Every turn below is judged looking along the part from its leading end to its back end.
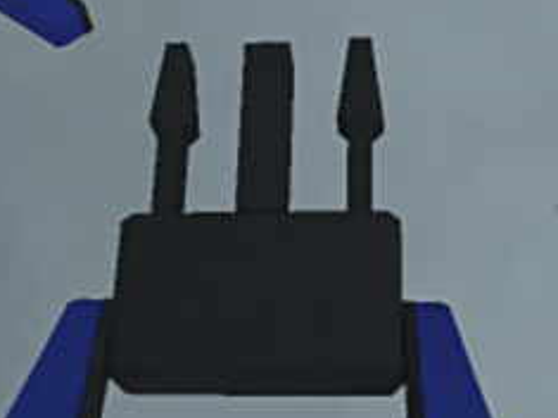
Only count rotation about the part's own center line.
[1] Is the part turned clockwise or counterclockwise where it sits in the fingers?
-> Clockwise
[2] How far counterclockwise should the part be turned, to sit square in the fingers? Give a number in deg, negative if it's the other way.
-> 4.0
